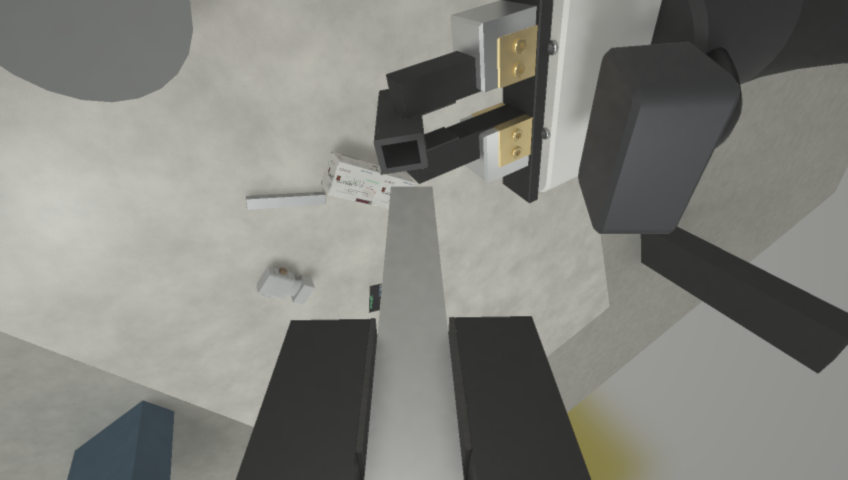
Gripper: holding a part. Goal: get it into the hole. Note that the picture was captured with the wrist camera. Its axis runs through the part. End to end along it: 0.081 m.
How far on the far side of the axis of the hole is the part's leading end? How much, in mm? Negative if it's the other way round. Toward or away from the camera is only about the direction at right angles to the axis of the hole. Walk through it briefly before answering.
Tip at (411, 198), hole at (401, 154)
Gap along the axis ≈ 27.2 mm
Pushed straight in, it lands at (409, 151)
Its miss has a component of 2.5 px nearer to the camera
Scale that way ≈ 2.59 px/mm
Offset = 2.5 / 2.59 = 1.0 mm
=> -1.0

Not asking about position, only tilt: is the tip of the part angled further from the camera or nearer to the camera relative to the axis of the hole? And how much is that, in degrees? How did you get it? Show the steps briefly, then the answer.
If it were straight, the part would be seen about 36° from end-on
It's seen about 29° from end-on
Its back end leans 36 - 29 = 7° nearer to the camera, so its tip points further from the camera
=> further, 7°

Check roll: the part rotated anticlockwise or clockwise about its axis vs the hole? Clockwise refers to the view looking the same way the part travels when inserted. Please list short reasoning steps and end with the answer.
Across its tip, its midline runs from (391, 198) to (432, 198)
Matched to the hole, that would run from (391, 201) to (431, 195)
So it's rolled about 9° clockwise
=> clockwise
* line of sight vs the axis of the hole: 30°
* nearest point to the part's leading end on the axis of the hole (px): (402, 201)
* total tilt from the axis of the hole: 7°
